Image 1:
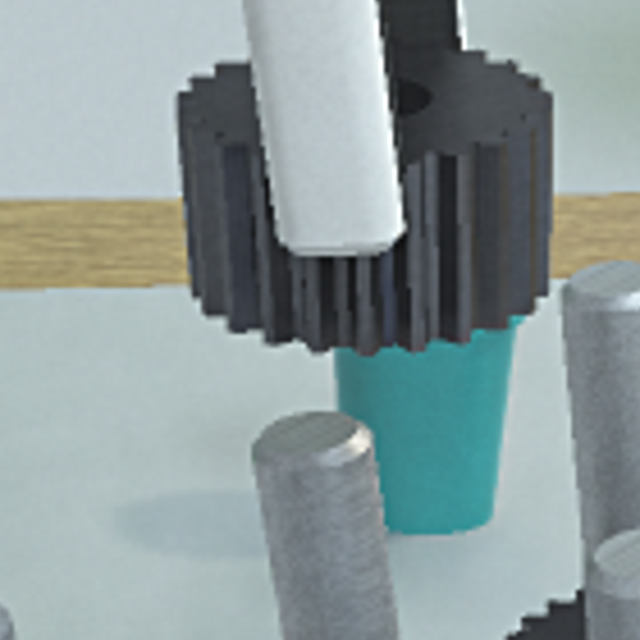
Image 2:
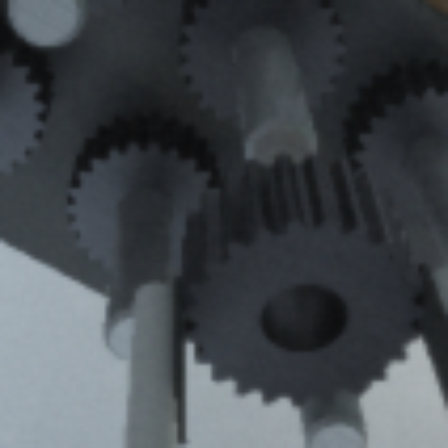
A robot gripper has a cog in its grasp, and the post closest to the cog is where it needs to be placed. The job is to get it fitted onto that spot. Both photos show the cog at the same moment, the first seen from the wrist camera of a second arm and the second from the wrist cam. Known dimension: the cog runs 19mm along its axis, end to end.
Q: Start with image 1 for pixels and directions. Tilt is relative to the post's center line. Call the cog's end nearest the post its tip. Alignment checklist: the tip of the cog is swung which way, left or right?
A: left
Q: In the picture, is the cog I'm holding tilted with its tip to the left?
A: Yes
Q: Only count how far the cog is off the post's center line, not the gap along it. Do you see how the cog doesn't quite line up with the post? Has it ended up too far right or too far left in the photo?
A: It's ended up too far right.
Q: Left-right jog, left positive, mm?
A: 8.7 mm
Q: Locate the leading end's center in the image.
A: x=371, y=280
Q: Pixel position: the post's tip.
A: x=309, y=432
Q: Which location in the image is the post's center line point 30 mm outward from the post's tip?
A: x=267, y=158
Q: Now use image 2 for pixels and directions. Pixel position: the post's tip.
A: x=282, y=153
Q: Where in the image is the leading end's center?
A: x=292, y=245
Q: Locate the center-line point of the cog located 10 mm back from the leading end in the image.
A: x=298, y=282
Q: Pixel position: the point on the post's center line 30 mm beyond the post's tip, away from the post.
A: x=299, y=240
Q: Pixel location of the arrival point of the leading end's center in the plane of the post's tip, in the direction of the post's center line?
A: x=283, y=197
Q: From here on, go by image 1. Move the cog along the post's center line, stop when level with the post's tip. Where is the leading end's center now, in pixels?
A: x=391, y=429
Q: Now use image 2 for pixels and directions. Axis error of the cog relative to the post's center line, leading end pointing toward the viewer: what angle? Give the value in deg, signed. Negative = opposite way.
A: 5
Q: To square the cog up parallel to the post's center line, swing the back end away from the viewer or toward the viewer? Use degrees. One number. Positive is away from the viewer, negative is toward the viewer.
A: -5
